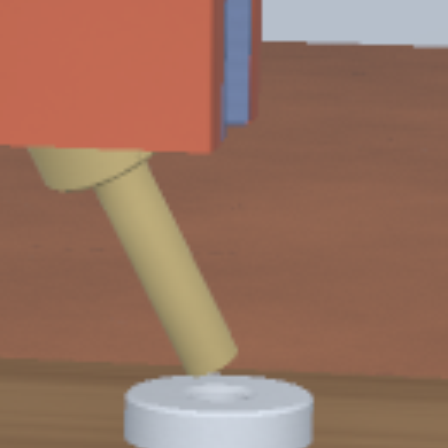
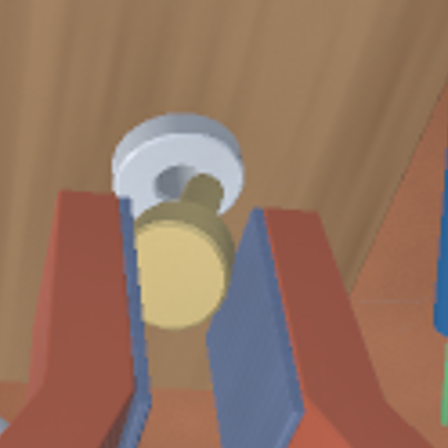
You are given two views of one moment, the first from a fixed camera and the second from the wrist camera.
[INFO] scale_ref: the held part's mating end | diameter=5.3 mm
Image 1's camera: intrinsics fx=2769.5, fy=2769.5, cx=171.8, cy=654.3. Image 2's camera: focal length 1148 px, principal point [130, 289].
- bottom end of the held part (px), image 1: [211, 360]
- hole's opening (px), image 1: [219, 392]
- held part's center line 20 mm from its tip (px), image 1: [121, 177]
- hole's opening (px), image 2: [179, 185]
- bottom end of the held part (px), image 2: [203, 193]
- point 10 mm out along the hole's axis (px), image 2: [187, 239]
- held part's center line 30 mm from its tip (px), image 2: [170, 276]
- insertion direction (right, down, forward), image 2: [-0.07, -0.75, 0.66]
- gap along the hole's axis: 2.5 mm
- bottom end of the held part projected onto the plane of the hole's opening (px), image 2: [201, 180]
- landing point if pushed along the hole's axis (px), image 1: [211, 386]
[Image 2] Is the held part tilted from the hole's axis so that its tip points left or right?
right
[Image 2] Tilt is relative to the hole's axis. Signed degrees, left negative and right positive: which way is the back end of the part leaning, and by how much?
-10°
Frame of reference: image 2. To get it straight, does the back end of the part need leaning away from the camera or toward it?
Away from the camera
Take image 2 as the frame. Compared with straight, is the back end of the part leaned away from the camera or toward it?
Toward the camera
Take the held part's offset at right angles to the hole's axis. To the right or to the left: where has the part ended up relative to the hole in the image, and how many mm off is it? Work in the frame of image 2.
To the right, 3.0 mm
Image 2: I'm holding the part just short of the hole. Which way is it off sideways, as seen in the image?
Right.
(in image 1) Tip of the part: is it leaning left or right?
Right.
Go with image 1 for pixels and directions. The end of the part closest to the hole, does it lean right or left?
It leans right.
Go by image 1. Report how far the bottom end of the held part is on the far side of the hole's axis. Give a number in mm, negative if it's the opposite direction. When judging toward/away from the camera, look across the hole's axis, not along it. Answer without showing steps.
2.9
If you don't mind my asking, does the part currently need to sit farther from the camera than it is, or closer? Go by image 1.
closer
